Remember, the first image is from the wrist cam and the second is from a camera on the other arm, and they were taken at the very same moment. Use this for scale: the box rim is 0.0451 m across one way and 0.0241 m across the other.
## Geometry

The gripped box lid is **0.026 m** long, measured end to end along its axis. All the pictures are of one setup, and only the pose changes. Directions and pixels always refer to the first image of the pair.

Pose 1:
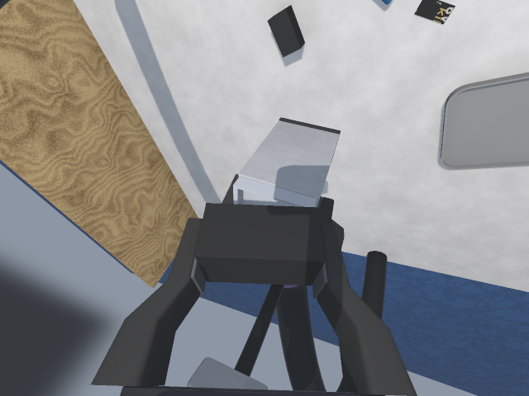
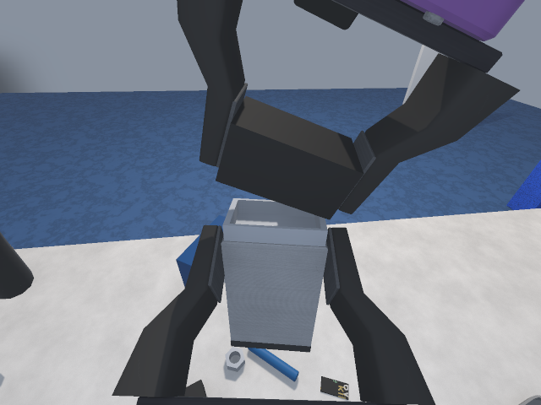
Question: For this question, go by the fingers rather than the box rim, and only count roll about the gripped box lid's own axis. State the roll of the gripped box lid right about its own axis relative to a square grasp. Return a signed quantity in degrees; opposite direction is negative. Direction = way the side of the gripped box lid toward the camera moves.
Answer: 0
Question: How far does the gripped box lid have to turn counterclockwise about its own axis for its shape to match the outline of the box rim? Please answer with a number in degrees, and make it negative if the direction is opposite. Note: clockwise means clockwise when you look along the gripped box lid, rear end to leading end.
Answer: 0
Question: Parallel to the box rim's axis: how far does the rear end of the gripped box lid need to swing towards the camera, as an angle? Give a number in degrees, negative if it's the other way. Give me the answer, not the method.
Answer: 5

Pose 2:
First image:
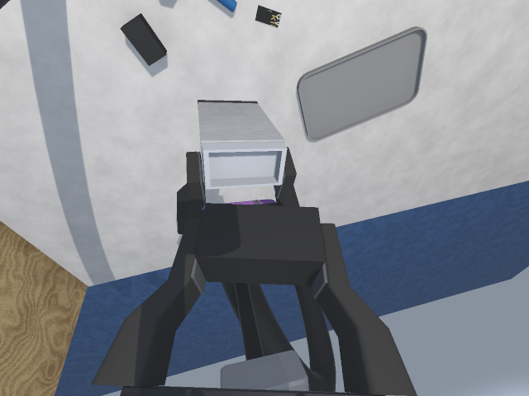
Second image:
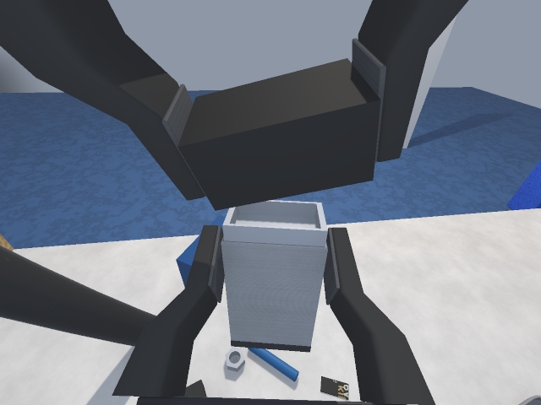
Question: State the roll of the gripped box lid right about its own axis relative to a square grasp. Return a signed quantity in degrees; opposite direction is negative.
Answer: 0
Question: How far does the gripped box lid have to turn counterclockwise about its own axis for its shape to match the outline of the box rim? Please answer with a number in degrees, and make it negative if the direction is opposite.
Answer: -5
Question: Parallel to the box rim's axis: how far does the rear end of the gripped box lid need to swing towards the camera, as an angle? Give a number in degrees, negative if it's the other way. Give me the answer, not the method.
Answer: 13

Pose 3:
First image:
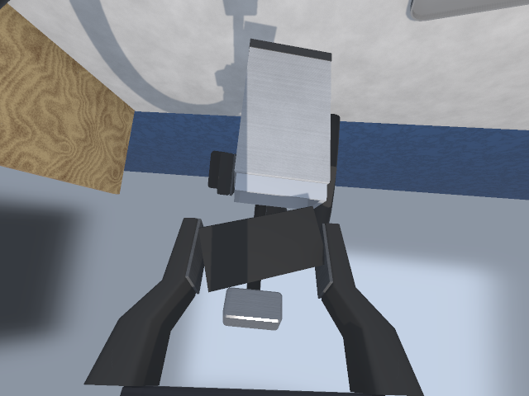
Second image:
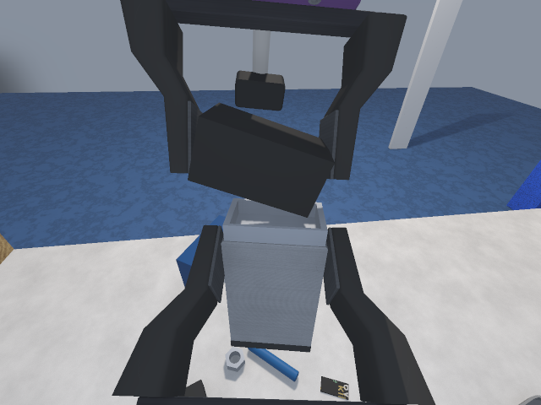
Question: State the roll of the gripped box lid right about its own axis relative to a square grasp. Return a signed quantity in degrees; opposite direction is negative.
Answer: 6
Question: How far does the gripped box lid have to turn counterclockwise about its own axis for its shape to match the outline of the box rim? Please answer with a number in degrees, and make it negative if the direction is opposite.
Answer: 0
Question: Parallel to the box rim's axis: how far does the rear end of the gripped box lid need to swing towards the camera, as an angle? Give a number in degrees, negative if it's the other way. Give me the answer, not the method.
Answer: 2

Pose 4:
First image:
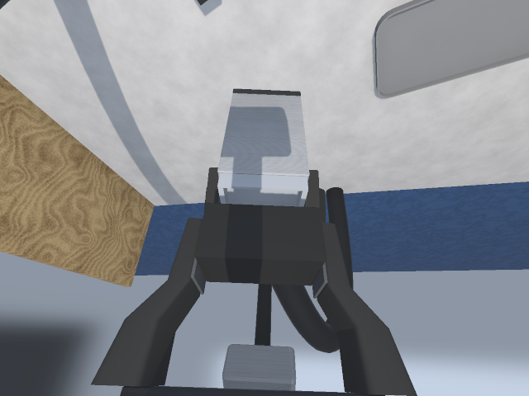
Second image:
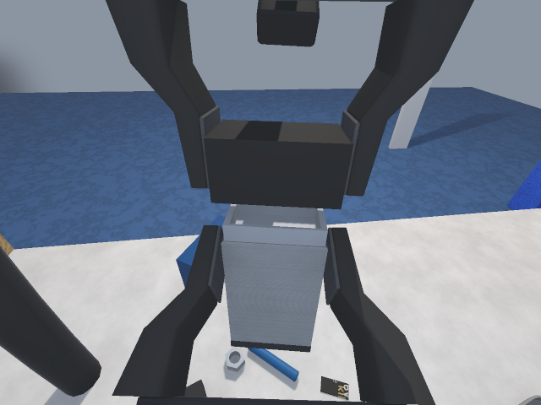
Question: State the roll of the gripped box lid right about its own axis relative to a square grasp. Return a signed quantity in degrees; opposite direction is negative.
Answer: 0
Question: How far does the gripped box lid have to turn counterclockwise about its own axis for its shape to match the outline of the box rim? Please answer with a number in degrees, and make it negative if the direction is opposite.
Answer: 0
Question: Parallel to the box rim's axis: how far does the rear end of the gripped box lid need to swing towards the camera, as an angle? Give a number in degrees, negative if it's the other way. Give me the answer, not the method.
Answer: 0
